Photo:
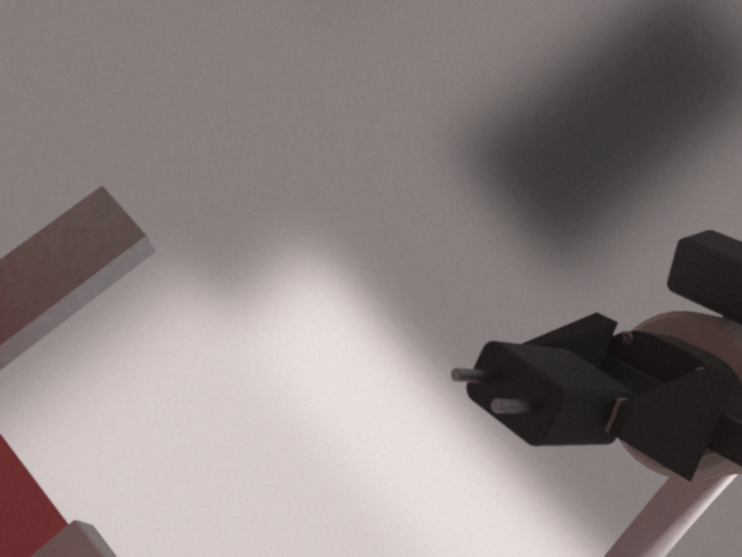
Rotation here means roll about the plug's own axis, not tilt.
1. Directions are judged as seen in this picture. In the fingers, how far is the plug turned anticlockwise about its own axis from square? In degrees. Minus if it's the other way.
-4
